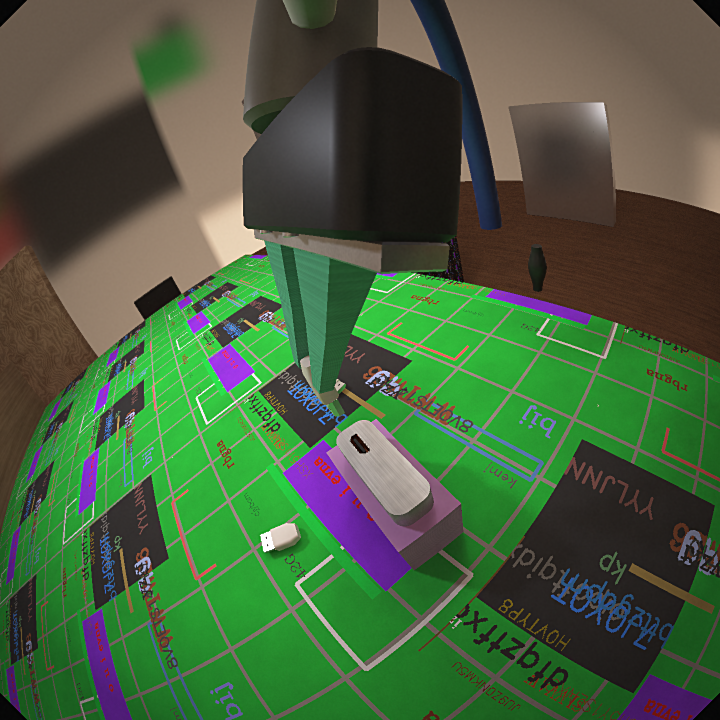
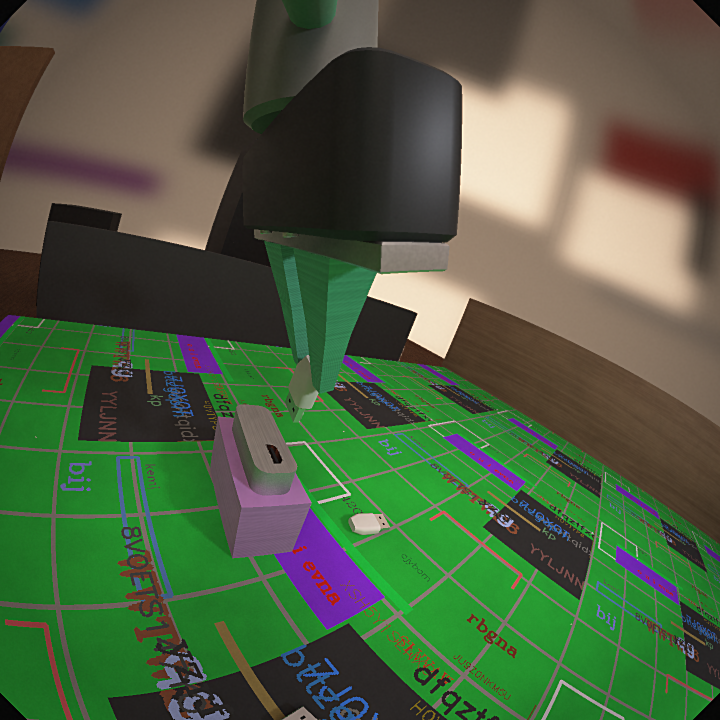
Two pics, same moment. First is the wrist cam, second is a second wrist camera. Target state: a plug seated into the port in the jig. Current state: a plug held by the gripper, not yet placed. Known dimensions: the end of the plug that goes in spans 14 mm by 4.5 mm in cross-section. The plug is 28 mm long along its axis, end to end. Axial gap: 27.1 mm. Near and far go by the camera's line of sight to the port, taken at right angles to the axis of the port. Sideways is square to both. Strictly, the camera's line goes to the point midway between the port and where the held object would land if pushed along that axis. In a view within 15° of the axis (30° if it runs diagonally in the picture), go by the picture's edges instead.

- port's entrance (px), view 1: [358, 444]
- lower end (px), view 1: [335, 409]
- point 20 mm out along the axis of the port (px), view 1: [346, 420]
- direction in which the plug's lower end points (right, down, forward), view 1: [0.37, 0.80, 0.46]
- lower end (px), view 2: [293, 412]
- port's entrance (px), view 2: [274, 453]
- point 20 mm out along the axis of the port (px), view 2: [284, 421]
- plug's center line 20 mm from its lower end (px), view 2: [308, 377]
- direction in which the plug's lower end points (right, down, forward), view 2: [-0.42, 0.83, 0.37]
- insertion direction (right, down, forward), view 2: [-0.35, 0.90, 0.25]
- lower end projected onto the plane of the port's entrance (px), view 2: [279, 457]
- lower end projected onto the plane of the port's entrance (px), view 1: [353, 442]

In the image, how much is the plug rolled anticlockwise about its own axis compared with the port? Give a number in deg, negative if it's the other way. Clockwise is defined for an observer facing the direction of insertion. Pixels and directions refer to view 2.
0.0

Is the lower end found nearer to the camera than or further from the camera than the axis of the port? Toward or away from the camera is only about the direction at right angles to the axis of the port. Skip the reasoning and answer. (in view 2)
nearer

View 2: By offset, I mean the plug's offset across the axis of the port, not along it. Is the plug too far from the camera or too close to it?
Too close to the camera, by 1.9 mm.

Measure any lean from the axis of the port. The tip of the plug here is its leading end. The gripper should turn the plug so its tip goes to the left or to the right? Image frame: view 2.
So the tip goes to the right.

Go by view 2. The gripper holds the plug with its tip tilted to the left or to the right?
The tip is tilted to the left.

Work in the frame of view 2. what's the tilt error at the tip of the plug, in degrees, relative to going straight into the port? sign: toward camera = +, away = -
-7.8°

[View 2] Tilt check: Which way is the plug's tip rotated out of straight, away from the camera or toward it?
The tip is rotated 7.8° away from the camera.

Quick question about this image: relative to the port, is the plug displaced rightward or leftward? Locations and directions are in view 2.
It's displaced rightward.

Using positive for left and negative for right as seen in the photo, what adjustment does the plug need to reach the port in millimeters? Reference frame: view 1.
-2.0 mm

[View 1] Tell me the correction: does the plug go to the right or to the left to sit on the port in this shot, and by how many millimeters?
To the right, 2.0 millimeters
